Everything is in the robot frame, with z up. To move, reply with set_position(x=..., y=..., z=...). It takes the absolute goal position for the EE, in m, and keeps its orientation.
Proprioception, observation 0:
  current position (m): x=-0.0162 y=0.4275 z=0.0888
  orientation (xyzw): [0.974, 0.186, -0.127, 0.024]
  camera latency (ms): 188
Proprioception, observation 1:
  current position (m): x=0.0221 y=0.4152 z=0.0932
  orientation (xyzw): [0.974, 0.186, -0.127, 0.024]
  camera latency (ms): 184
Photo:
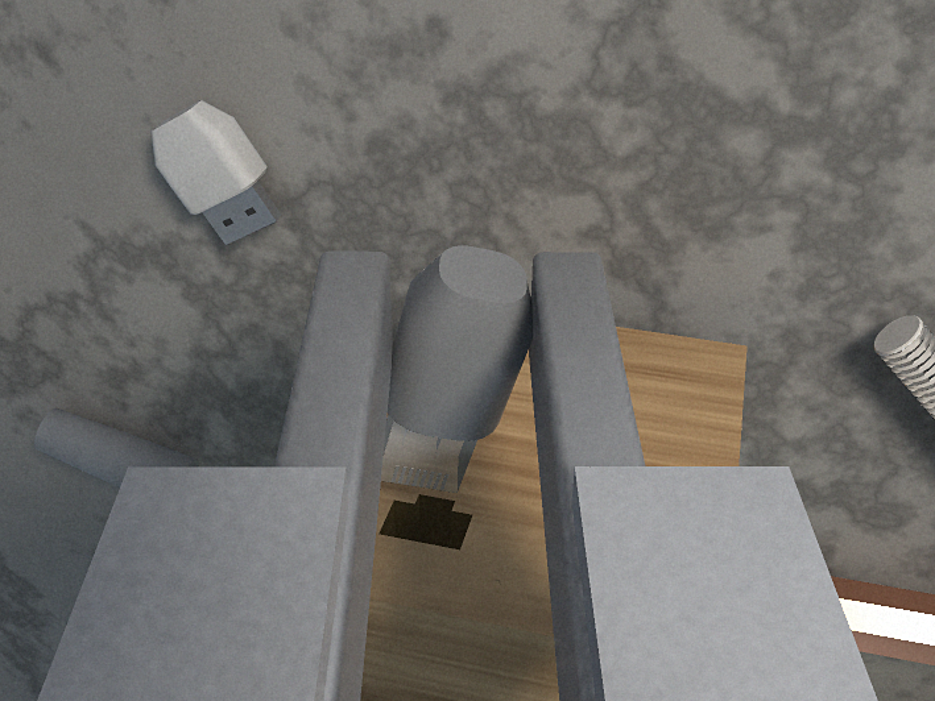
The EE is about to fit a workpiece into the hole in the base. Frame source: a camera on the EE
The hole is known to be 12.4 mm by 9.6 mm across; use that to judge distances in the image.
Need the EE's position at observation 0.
x=-0.0162 y=0.4275 z=0.0888
